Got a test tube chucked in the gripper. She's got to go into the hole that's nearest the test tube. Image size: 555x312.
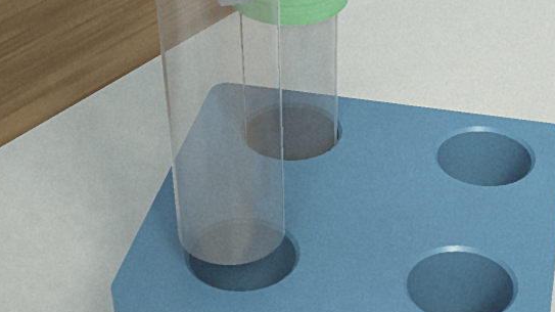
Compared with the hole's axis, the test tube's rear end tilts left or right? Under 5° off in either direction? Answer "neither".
neither
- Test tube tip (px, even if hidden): [232, 233]
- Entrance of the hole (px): [242, 253]
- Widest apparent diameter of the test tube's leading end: 95 px
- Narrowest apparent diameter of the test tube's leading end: 59 px
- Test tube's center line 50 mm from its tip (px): [222, 63]
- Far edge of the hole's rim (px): [240, 220]
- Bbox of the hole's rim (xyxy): [188, 220, 295, 288]
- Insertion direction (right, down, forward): [-0.06, 0.75, 0.65]
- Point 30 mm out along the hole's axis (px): [237, 158]
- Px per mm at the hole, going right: 3.9
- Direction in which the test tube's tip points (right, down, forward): [-0.06, 0.75, 0.65]
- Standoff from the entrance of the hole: 0.007 m
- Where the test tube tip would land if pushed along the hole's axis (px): [233, 255]
